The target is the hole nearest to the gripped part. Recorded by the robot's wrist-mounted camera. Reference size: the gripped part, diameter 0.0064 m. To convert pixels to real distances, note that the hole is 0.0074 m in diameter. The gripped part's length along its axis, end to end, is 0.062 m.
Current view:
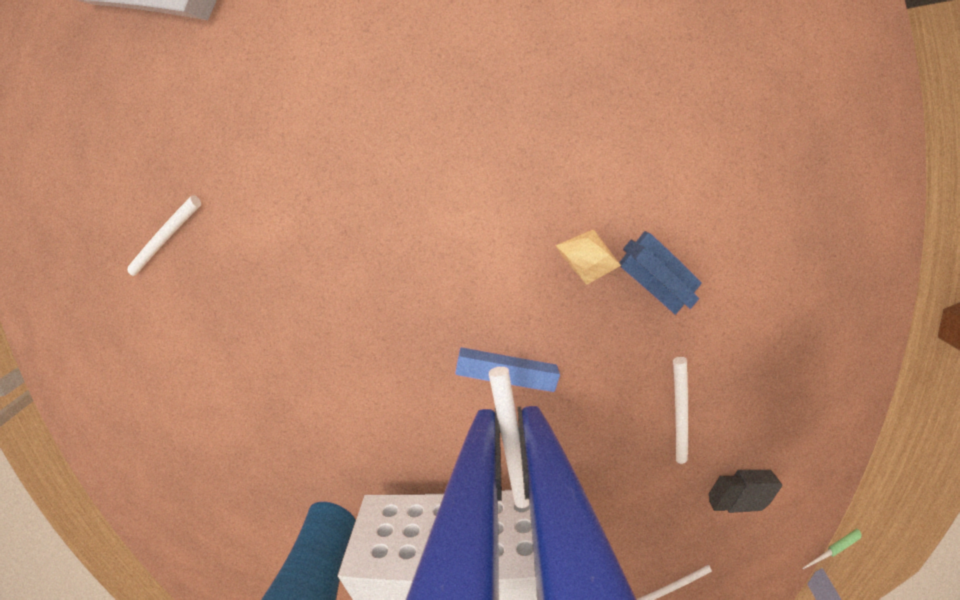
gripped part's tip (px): (522, 502)
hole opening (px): (523, 526)
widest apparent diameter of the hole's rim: 17 px
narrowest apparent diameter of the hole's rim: 13 px
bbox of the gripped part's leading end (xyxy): [514, 496, 530, 507]
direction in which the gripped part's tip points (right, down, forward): [0.18, 0.93, 0.32]
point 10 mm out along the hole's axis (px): (522, 511)
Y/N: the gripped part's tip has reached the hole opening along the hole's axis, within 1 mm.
no
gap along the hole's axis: 15 mm
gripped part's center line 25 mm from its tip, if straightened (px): (519, 457)
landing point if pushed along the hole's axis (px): (524, 524)
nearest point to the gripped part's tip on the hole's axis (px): (521, 503)
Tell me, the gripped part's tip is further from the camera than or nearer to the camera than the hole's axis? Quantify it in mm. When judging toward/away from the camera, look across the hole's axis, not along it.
further, 1 mm
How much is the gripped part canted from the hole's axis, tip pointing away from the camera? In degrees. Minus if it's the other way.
0
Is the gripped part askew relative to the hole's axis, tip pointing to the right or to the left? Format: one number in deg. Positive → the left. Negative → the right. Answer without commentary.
-4
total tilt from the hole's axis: 4 degrees
